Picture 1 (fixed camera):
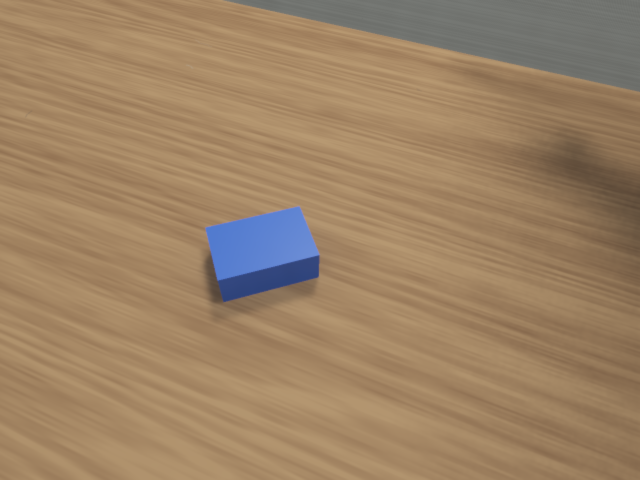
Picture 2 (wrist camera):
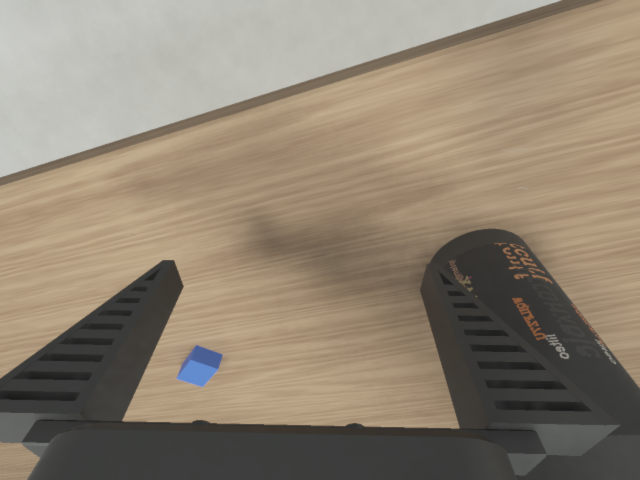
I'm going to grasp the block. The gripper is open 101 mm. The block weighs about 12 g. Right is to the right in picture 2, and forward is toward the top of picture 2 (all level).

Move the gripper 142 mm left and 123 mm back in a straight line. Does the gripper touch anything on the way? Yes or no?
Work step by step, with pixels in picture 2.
Path of the gripper's tip: (300, 275) to (90, 408)
Height above the table: 69 mm to 69 mm
Nothing is in the way.
Answer: No
